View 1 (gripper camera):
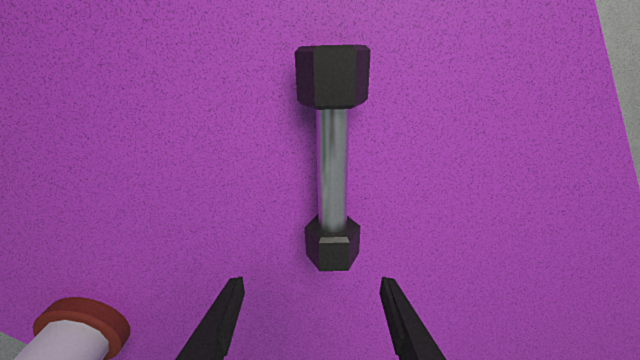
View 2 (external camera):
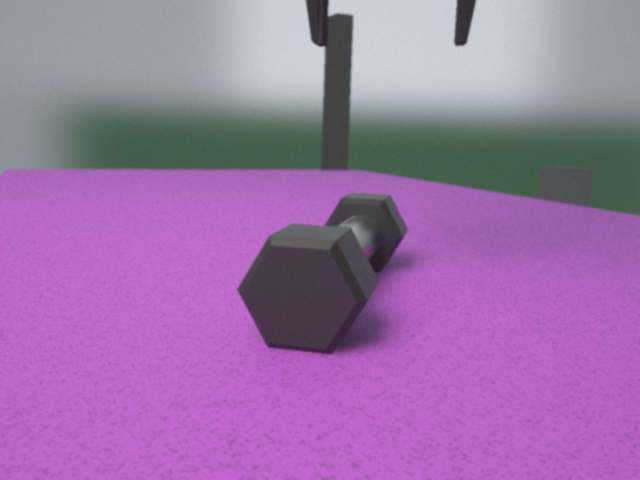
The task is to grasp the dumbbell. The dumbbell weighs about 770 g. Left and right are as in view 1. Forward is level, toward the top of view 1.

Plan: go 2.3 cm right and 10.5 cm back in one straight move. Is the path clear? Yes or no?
Yes
